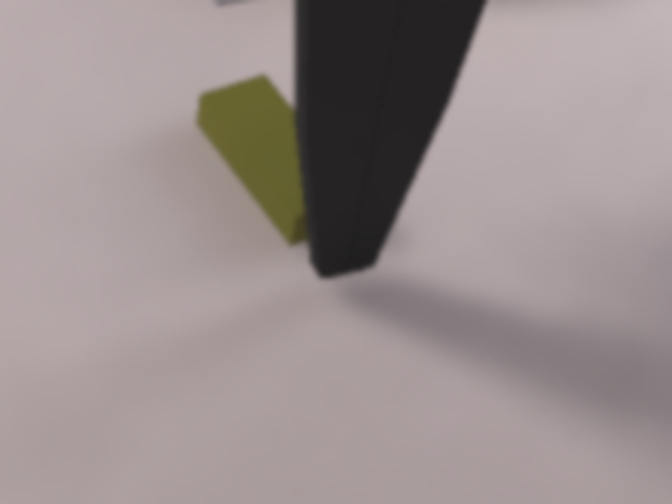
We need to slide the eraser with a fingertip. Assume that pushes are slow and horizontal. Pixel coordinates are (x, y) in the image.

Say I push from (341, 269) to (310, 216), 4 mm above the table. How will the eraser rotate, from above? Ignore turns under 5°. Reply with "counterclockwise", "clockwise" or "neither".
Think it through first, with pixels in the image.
In the image, it goes mostly up.
The center of mass is at (277, 158). Projected to the push's height, it's at (276, 162).
The push's line passes through the center of mass.
Pushing up, through the center of mass, slides it with almost no turn.
Answer: neither
